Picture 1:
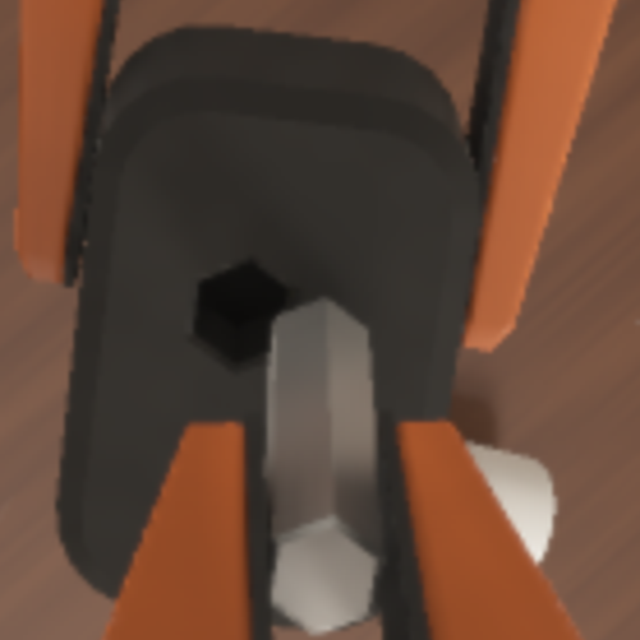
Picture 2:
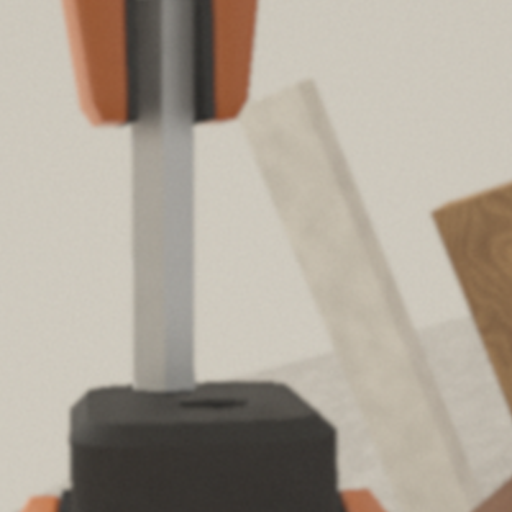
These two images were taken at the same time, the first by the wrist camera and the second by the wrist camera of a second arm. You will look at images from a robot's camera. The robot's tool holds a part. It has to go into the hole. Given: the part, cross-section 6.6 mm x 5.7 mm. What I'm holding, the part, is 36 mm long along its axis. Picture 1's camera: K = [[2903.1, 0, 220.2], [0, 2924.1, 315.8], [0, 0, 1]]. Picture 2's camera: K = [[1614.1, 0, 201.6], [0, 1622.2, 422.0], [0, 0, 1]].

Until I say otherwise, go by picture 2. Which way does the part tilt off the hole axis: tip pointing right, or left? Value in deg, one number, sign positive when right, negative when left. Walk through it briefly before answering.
Tip at [164, 391]
30 mm back along its center line: [161, 63]
If it were straight, that would be at [155, 63]
The difference has a component of 6.3 px right
At about 10.95 px/mm, that's 6.3 / 10.95 = 0.6 mm
Its tail end leans asin(0.6 / 30) = 1° that way, so its tip points left
So: -1
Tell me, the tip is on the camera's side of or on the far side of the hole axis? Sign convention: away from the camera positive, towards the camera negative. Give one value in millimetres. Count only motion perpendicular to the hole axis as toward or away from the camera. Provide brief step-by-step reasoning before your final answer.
Picture 2: tip at [164, 391], hole at [215, 403]
Picture 1: tip at [317, 346], hole at [243, 314]
Let g be the gap along the axis, d the offset away from picture 2's camera, and s the offset to the right in picture 2
s ≈ -4.8 mm
In picture 2 it looks 1.2 mm out along the axis: 0.99 g + 0.12 d = 1.2
In picture 1 it looks 1.9 mm out along the axis: 0.31 g + 0.93 d - 0.18 s = 1.9
Solving: g = 1.1 mm, d = 0.7 mm
So: 0.7
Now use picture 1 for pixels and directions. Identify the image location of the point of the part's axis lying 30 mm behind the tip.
[322, 533]
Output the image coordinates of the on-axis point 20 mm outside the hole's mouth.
[244, 429]
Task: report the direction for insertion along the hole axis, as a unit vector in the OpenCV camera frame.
[0.00, -0.31, 0.95]
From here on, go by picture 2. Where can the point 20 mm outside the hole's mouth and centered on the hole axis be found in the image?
[210, 186]
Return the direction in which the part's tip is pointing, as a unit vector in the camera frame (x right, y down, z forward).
[0.00, 0.99, 0.13]
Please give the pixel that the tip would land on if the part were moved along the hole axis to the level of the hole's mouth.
[164, 403]
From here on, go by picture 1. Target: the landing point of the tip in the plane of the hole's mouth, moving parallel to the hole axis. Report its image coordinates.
[317, 339]
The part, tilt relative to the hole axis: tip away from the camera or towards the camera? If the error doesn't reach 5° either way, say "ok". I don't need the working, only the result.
ok
